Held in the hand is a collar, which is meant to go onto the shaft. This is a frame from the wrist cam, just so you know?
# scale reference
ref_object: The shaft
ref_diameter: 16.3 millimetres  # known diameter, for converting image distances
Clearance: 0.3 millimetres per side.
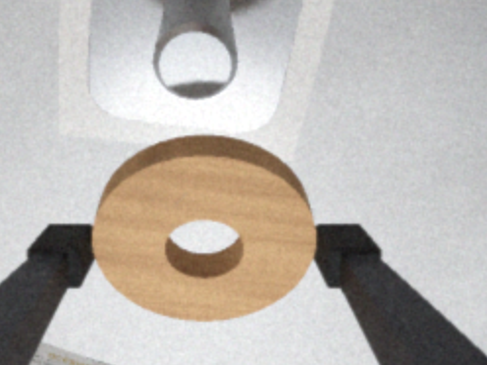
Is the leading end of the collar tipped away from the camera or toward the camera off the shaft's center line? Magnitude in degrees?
0.0°

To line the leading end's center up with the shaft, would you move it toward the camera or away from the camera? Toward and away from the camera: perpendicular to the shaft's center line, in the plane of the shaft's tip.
toward

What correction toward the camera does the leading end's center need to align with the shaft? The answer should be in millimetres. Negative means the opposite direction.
37.4

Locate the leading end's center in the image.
[204, 226]

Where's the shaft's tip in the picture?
[195, 65]

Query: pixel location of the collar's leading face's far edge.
[202, 296]

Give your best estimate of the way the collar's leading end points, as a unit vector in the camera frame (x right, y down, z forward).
[0.00, -0.60, 0.80]

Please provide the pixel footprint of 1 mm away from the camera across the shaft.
4.9

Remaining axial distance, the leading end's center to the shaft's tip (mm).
2.2 mm

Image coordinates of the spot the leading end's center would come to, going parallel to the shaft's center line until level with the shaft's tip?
[204, 219]
